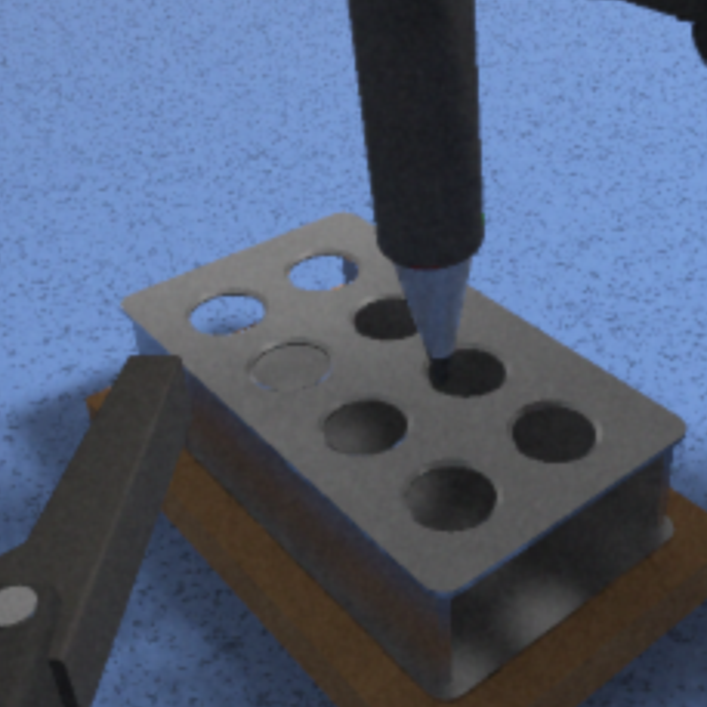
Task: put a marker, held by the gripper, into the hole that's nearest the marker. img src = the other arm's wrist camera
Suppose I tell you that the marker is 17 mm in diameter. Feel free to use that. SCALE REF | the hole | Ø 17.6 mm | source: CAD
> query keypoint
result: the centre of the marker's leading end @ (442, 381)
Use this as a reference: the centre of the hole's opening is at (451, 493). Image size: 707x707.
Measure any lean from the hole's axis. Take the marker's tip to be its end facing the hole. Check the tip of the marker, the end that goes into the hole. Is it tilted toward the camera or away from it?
Away from it
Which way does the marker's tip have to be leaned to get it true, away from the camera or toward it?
Toward
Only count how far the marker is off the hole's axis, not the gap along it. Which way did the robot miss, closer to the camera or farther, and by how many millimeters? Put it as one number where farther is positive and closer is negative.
-4 mm
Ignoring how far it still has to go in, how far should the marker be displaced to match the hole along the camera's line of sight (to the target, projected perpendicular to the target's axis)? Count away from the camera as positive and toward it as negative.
+4 mm
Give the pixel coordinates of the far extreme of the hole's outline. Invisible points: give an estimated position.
(450, 462)
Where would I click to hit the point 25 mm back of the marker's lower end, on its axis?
(433, 273)
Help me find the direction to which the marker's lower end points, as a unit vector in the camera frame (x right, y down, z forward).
[0.03, 0.77, 0.64]
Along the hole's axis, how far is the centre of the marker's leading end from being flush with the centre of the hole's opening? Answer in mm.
30 mm
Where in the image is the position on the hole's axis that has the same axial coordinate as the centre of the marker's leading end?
(448, 369)
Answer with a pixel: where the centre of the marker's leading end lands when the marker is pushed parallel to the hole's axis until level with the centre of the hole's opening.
(446, 507)
